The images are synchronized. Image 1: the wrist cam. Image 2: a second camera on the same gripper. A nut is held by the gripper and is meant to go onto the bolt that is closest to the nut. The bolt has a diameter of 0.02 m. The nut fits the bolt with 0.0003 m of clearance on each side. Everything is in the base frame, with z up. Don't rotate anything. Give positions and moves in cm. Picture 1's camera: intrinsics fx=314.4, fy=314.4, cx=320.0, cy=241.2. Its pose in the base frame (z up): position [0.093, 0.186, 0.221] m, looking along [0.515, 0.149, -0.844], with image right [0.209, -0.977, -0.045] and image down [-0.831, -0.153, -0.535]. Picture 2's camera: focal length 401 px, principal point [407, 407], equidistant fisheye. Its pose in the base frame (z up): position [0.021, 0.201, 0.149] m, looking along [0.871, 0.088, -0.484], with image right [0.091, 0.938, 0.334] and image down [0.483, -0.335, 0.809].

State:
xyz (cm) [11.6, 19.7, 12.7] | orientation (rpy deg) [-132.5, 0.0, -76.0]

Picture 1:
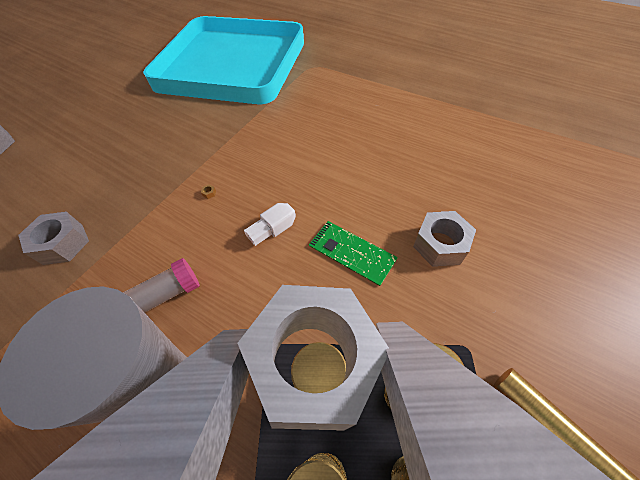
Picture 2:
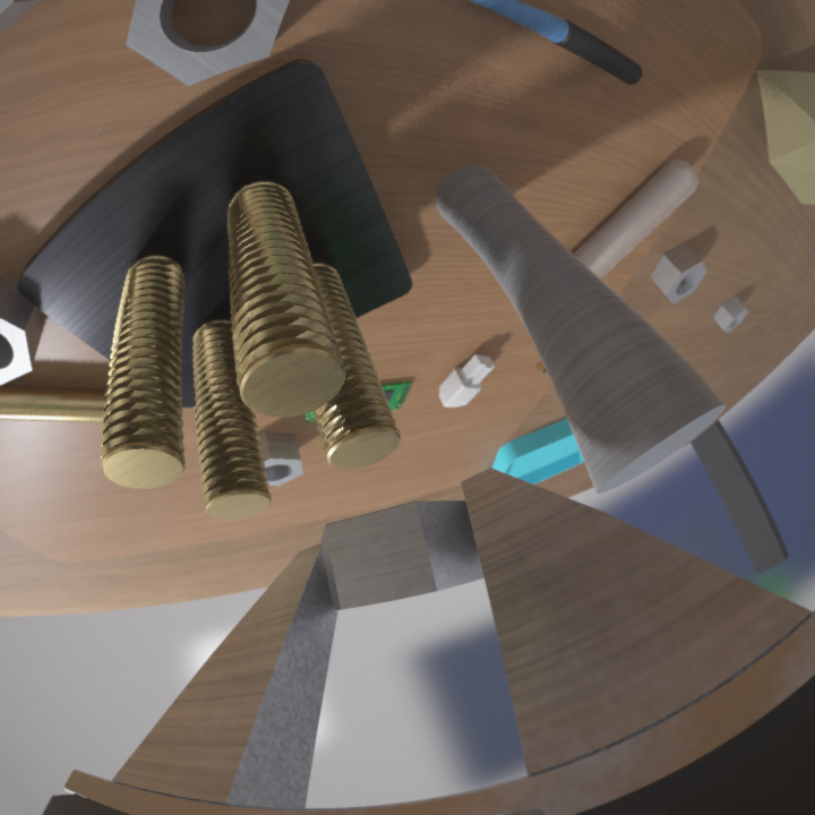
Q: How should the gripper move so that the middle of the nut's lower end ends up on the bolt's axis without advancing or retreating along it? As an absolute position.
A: [11.8, 19.6, 12.7]
